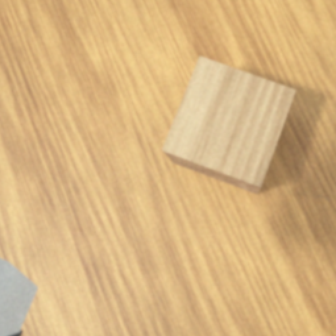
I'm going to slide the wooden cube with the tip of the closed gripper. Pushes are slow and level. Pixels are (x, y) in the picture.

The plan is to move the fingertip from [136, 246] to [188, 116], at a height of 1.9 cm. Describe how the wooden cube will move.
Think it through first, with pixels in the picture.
In the picture, it goes mostly up.
The center of mass is at [230, 129].
The push's line passes left of the center of mass.
Pushing up, left of the center of mass, turns it clockwise.
Answer: It slides, and turns clockwise by about 50° (seen from above).
